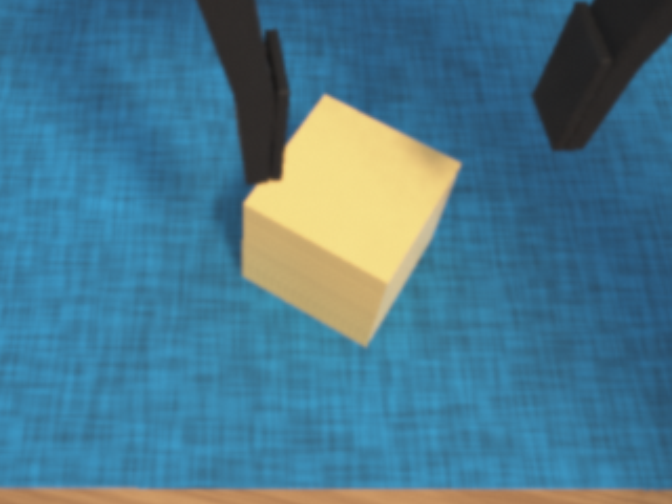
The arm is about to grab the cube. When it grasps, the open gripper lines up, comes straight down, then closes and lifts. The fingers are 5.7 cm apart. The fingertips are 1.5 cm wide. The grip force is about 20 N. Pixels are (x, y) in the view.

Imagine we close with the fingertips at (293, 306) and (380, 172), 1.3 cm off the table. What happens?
It's held firmly, and lifts cleanly.
